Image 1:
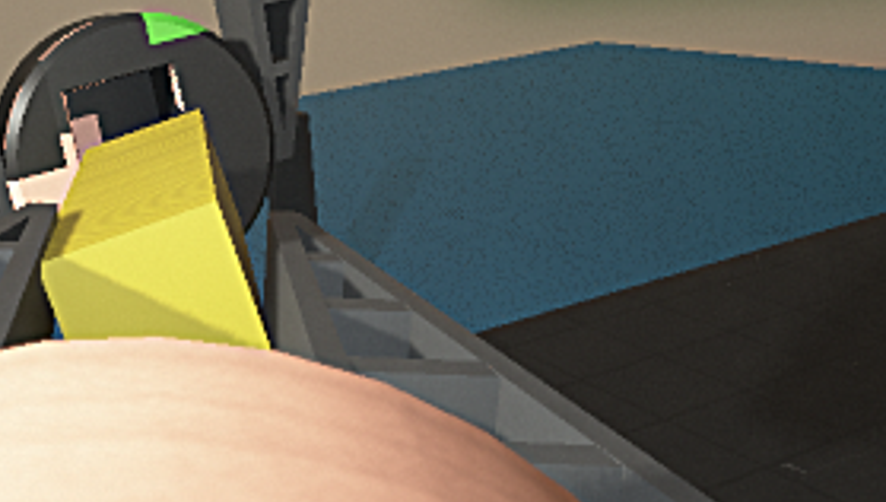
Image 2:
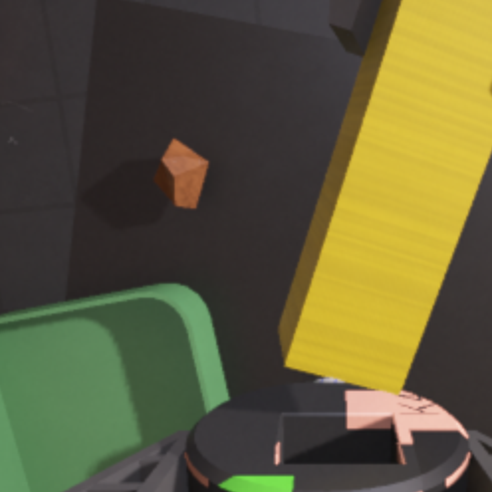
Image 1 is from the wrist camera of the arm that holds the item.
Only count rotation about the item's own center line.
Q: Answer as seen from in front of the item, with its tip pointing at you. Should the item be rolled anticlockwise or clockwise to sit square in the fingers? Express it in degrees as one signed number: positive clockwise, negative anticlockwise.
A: -22
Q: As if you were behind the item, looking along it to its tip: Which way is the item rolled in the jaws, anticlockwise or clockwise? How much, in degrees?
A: anticlockwise, 22 degrees
